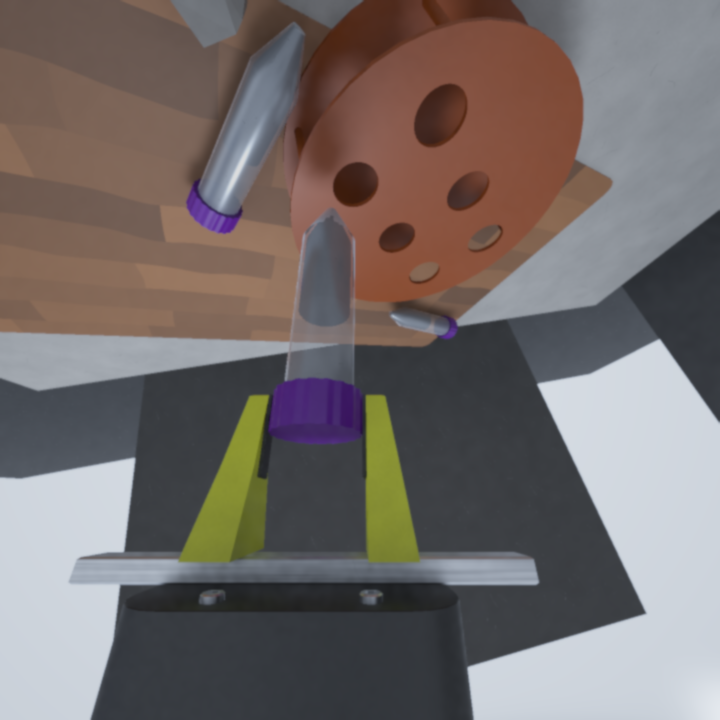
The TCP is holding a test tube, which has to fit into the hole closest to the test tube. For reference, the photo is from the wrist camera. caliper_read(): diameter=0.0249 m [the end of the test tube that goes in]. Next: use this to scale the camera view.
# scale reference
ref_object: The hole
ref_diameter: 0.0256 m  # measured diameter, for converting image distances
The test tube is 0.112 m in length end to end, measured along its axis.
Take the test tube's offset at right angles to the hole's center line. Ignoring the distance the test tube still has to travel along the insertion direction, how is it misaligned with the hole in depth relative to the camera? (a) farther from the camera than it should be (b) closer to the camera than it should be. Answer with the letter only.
b
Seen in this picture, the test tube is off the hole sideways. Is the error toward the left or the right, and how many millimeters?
Toward the left, 16.1 mm
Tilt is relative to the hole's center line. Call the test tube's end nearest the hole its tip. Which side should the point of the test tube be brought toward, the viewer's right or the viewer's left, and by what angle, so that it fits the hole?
The viewer's left, 10°
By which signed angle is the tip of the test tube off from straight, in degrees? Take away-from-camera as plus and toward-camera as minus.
+4°
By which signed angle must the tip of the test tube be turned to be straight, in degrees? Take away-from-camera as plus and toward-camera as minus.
-4°
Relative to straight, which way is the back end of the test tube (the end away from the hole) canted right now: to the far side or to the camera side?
Camera side
